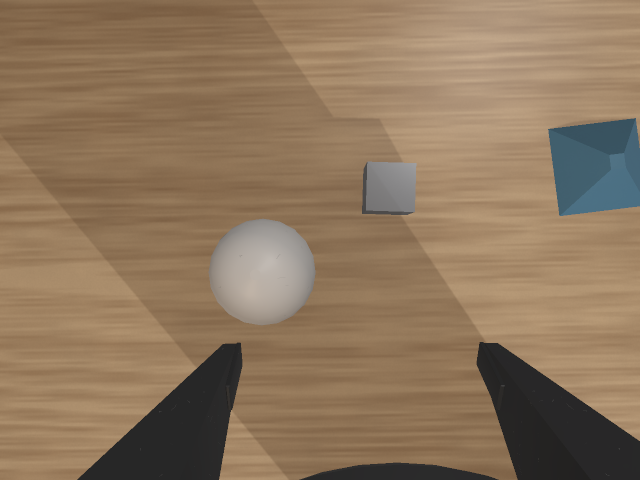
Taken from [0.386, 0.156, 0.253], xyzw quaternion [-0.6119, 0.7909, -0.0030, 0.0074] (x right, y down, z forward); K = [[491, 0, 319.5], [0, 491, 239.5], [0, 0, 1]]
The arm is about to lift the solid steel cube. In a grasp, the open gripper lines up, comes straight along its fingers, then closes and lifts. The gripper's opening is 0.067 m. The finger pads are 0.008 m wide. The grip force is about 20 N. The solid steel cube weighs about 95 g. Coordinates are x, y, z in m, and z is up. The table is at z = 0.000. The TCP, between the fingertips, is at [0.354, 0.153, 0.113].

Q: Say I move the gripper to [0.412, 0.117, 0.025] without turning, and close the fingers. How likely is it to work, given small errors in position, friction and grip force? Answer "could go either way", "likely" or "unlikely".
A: could go either way
